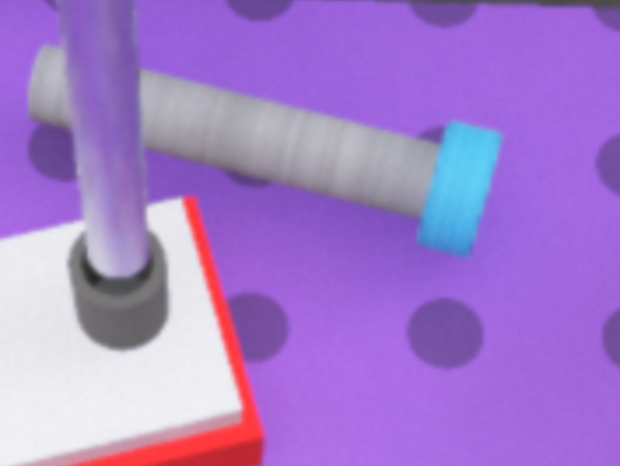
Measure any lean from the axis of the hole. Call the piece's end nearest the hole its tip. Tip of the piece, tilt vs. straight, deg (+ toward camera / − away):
2°

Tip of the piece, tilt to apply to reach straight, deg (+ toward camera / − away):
-2°

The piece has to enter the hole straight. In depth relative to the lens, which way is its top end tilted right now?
Away from the lens

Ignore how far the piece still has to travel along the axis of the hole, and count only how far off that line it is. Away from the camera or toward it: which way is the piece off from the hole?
toward
